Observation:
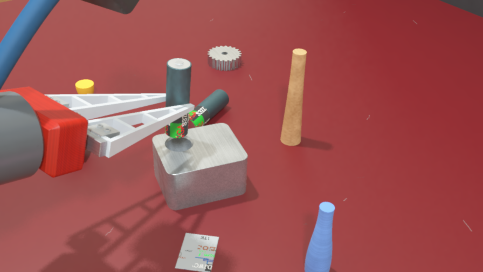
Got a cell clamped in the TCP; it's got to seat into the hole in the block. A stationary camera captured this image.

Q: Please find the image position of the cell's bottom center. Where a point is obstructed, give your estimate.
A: (176, 131)
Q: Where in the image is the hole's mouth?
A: (179, 143)
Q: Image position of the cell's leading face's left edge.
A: (164, 131)
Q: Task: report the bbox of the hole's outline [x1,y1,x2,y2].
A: [166, 135, 191, 150]
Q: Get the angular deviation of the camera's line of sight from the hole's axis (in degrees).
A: 54
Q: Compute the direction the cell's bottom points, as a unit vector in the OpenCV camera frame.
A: [-0.10, 0.82, 0.56]
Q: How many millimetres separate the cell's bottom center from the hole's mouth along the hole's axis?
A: 11.5 mm
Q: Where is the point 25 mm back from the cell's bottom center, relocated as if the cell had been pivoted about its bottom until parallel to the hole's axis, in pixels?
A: (175, 108)
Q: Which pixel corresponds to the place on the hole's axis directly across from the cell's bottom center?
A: (178, 132)
